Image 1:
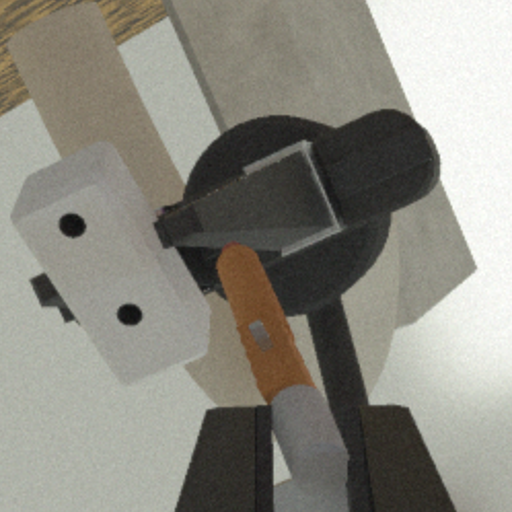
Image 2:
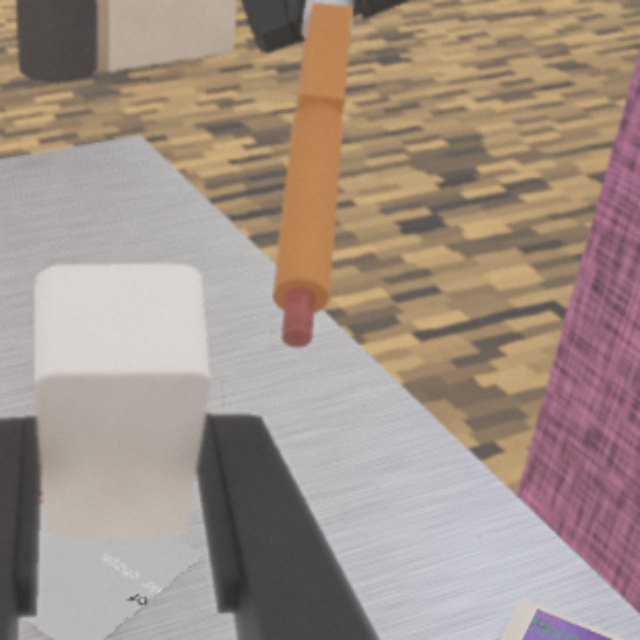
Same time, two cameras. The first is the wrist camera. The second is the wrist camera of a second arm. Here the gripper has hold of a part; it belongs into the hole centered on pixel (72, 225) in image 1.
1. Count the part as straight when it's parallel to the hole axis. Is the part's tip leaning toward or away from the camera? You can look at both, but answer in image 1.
It's leaning away from the camera.
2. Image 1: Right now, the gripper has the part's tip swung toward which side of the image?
Left
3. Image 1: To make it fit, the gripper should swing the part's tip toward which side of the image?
Right
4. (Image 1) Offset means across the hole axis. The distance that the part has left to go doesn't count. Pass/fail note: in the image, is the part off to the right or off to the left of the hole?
Off to the right
